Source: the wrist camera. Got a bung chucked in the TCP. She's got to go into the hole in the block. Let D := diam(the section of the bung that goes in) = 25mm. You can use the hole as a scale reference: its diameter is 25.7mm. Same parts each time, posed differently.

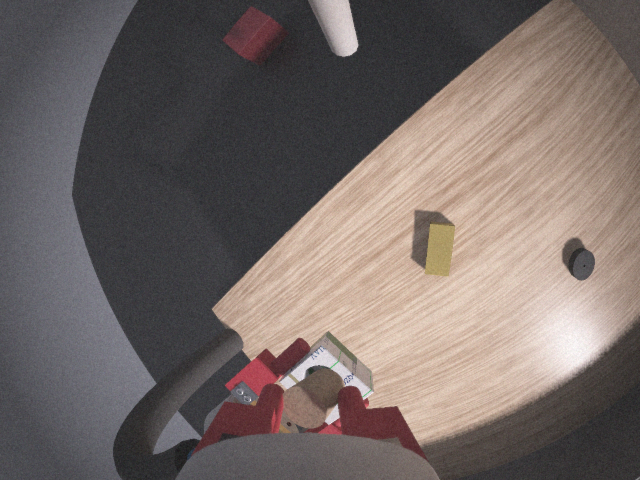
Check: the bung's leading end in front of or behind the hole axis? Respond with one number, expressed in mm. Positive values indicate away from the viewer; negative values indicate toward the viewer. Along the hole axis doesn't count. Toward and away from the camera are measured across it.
-7.8

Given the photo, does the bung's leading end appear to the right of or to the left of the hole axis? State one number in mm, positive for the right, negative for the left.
5.2

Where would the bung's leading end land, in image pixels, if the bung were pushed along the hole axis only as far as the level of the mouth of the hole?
[330, 374]

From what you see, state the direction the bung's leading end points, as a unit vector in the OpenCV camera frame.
[0.43, 0.09, 0.90]

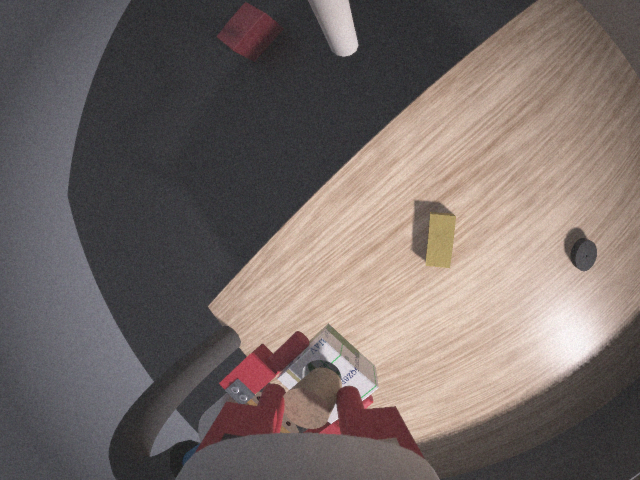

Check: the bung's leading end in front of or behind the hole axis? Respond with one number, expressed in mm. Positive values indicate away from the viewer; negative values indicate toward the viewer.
1.1

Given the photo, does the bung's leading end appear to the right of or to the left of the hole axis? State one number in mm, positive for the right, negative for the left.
2.9

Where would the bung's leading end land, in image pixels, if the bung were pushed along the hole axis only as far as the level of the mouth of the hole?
[325, 380]

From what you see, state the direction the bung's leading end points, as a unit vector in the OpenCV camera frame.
[0.33, 0.06, 0.94]

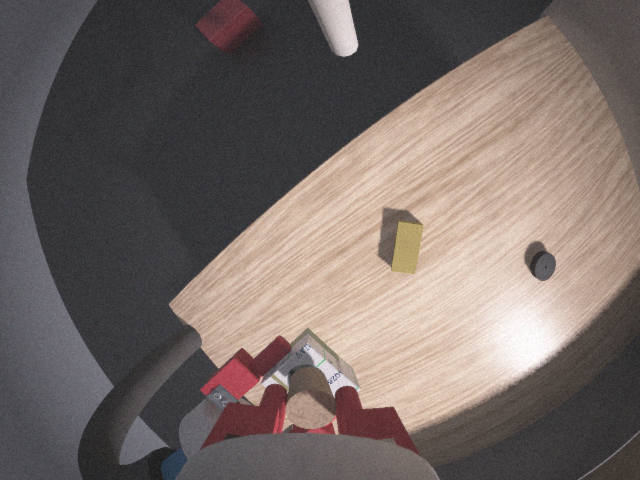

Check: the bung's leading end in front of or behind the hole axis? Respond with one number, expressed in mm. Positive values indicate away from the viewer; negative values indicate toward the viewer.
-2.6

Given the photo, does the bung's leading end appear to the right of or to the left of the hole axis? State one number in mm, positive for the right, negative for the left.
1.8

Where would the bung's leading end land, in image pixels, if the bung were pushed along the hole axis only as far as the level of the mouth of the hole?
[308, 378]

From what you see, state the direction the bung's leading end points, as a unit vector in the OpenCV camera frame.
[-0.09, 0.06, 0.99]

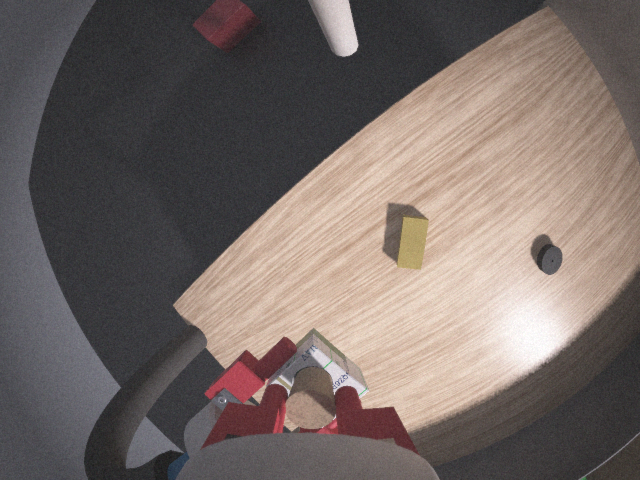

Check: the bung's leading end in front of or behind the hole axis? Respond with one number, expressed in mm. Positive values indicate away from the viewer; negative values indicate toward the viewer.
-1.8

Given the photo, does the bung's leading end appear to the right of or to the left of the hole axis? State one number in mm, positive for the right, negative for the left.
0.6

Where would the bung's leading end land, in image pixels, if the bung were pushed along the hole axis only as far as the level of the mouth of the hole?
[313, 381]

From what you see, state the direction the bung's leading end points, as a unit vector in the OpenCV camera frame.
[0.03, 0.05, 1.00]

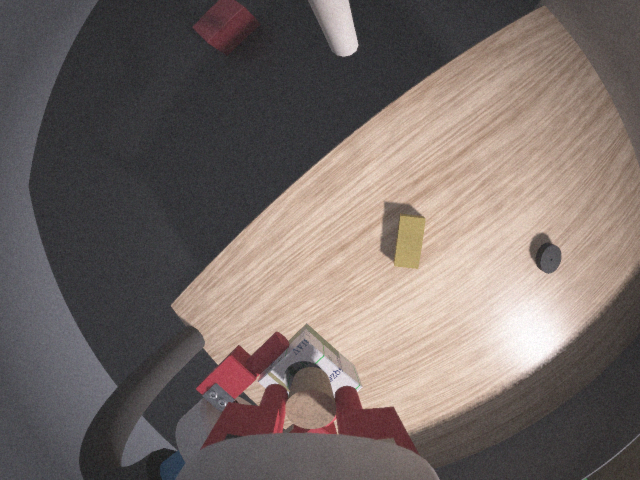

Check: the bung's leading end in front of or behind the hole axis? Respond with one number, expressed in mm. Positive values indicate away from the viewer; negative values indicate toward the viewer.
2.5

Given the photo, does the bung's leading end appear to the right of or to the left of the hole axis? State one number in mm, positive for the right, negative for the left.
4.5

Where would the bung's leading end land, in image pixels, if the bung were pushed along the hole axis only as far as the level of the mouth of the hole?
[311, 382]

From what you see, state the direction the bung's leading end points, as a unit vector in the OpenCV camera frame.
[-0.02, 0.06, 1.00]

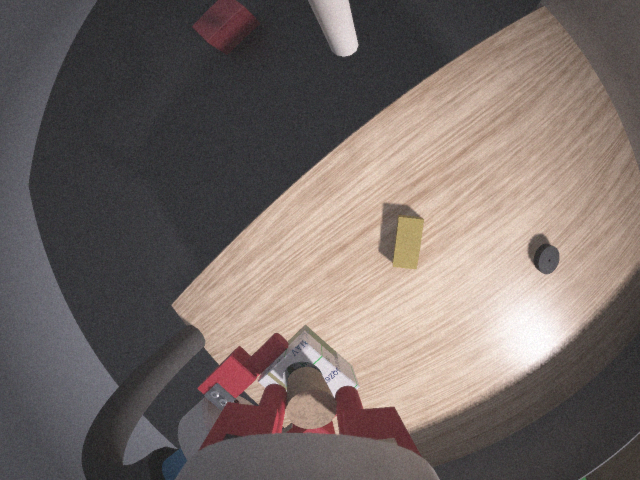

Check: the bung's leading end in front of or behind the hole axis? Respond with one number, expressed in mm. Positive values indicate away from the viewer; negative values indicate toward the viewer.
0.2

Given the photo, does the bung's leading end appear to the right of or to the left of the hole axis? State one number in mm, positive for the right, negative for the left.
1.9

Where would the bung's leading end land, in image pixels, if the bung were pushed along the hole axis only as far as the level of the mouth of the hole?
[306, 379]

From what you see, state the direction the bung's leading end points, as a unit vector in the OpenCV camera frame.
[-0.16, 0.06, 0.99]
